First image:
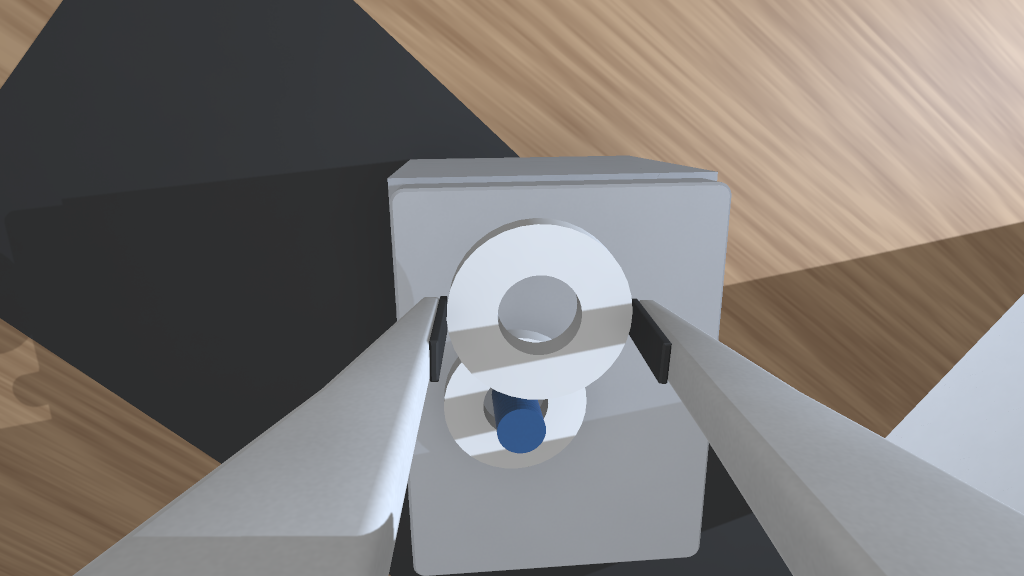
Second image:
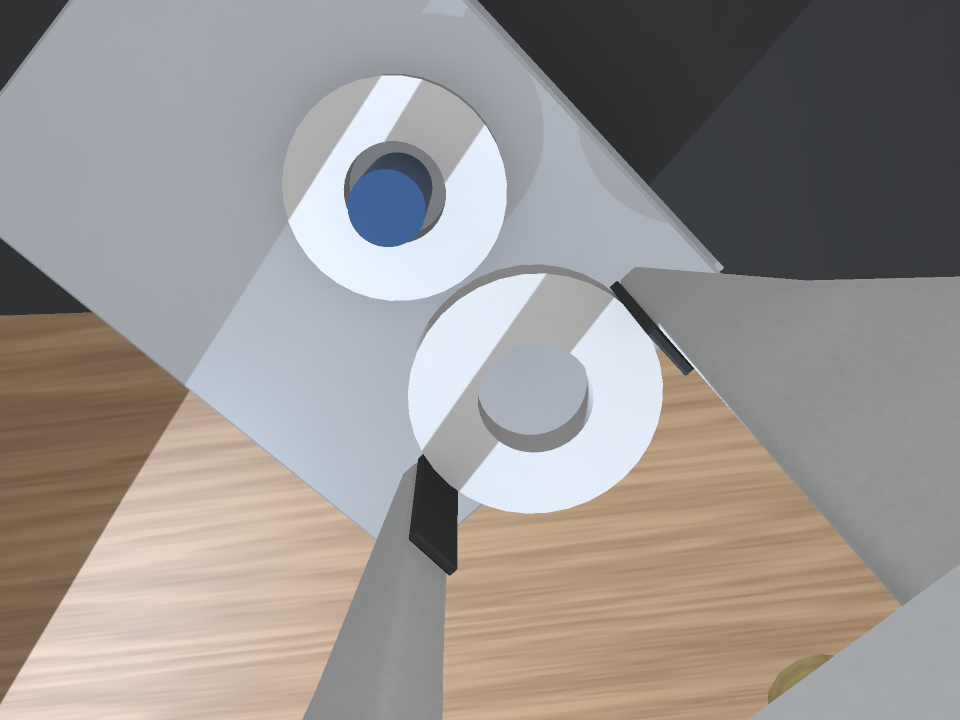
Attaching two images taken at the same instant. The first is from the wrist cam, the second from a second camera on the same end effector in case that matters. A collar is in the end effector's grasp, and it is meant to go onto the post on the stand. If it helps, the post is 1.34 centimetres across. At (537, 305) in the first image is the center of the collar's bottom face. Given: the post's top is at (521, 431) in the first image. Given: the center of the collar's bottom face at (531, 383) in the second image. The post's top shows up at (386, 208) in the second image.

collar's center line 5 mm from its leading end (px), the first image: (538, 312)
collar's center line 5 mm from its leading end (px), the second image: (534, 393)
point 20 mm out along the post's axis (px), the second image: (373, 234)
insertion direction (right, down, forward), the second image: [-0.01, -0.36, 0.93]
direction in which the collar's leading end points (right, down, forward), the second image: [-0.03, -0.30, 0.95]
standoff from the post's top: 8.3 mm
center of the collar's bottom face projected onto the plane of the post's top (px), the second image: (529, 366)
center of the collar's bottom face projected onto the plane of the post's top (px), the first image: (532, 295)
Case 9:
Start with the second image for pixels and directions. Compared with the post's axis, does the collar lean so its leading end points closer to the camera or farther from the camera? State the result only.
farther
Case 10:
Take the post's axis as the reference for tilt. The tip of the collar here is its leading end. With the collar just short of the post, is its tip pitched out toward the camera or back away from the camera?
Back away from the camera
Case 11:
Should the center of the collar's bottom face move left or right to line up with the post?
left
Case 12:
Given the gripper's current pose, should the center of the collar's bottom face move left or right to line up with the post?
left
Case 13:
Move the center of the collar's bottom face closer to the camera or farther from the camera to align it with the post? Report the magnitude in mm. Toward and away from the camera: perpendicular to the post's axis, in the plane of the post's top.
closer, 27.3 mm
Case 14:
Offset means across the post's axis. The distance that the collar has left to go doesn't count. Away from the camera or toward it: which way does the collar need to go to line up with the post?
toward
